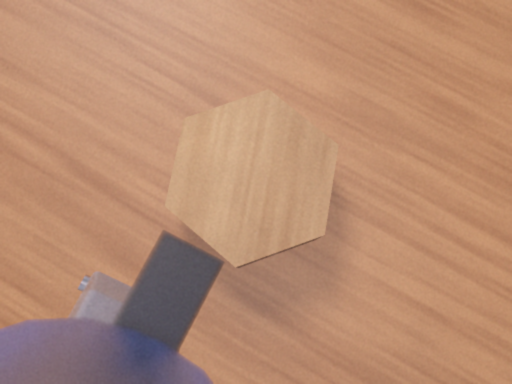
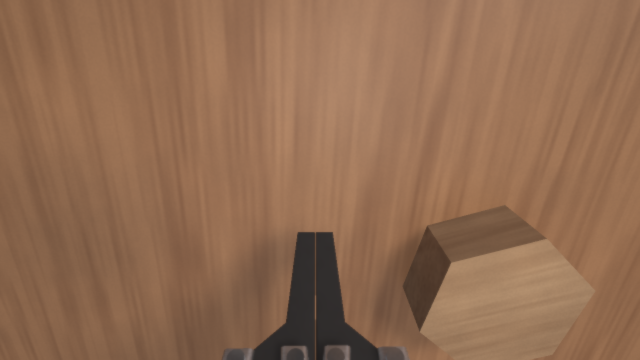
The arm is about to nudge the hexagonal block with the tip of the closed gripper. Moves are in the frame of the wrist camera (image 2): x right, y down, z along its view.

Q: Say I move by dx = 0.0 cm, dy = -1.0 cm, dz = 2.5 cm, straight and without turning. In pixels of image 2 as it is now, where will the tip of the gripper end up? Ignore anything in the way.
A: [315, 212]

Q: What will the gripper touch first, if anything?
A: The table

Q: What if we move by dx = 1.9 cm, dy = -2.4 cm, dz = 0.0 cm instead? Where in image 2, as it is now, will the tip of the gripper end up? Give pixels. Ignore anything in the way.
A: [364, 181]
